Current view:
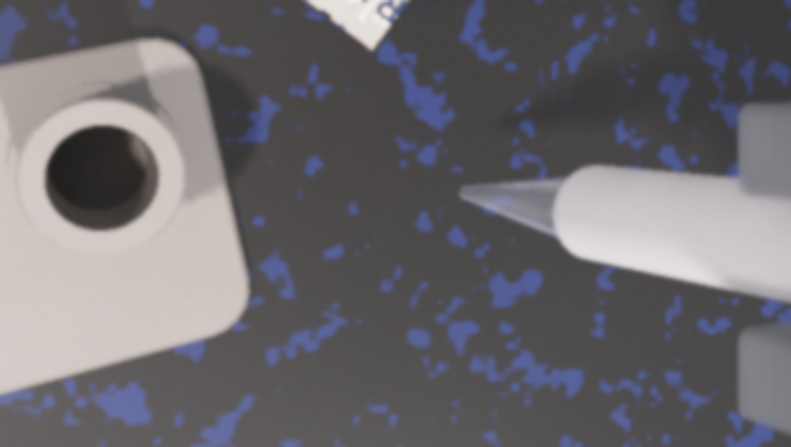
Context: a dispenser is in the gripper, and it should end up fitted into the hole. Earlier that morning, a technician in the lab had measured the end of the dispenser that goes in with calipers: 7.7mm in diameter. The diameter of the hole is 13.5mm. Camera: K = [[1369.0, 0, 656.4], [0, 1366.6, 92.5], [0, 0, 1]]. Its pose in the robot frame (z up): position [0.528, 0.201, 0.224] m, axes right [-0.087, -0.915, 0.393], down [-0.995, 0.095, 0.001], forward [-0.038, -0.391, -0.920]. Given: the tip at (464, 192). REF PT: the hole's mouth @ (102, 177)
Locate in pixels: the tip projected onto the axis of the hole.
(105, 185)
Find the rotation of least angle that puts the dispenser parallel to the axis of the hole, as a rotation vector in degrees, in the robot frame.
[-8, 1, 0]
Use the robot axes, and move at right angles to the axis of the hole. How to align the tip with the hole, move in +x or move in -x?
+x
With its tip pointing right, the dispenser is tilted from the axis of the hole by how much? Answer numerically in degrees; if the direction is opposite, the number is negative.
-8.5
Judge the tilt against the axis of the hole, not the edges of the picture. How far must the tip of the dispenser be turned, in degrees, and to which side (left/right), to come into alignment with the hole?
8.5 degrees, right
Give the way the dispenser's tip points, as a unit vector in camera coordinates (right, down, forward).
[-0.52, 0.00, 0.85]
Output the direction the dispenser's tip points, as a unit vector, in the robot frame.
[0.01, 0.15, -0.99]
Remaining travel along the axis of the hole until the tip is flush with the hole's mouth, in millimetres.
Hard to tell from nearly end-on: probably 3 to 23 mm. A side view would settle it.
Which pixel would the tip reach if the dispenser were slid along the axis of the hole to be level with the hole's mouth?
(436, 185)
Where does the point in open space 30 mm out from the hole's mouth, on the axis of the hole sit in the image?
(108, 194)
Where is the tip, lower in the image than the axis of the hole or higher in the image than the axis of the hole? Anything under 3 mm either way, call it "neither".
neither
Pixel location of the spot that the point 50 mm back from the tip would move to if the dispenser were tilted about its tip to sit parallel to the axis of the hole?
(605, 228)
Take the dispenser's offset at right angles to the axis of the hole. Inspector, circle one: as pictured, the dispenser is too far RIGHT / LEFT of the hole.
Right
